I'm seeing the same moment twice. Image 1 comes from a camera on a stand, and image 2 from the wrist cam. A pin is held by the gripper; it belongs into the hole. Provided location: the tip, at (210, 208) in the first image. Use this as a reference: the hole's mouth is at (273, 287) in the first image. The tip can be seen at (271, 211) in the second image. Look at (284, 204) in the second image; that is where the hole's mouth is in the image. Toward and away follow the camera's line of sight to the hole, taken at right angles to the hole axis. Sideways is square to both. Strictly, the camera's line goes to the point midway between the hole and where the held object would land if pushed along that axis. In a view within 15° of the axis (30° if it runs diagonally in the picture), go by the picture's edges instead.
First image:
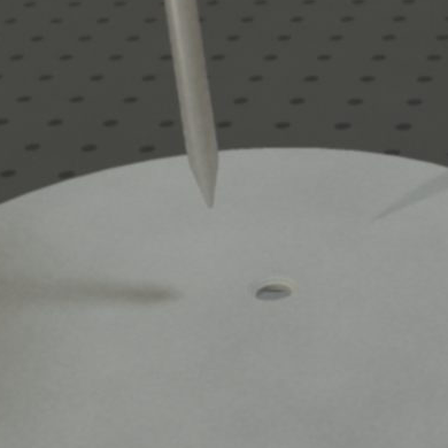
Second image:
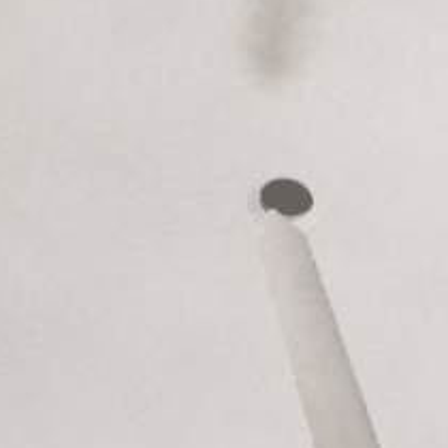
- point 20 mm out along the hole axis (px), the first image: (257, 153)
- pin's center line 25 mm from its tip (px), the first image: (183, 20)
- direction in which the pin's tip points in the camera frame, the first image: [0.14, 0.98, 0.12]
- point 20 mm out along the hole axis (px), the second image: (244, 335)
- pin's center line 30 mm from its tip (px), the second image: (338, 420)
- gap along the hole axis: 11.9 mm
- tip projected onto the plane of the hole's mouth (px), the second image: (294, 140)
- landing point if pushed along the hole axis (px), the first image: (220, 286)
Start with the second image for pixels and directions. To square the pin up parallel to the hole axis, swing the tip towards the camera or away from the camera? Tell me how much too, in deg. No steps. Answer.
towards, 9°
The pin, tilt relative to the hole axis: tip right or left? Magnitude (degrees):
left, 16°
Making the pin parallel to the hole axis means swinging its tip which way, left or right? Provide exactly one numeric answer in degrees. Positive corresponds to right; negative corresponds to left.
16
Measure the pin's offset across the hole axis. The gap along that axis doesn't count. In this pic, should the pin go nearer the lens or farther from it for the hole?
Farther
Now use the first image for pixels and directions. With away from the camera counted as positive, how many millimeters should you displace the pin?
-2.3 mm
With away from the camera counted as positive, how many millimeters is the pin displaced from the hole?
2.3 mm
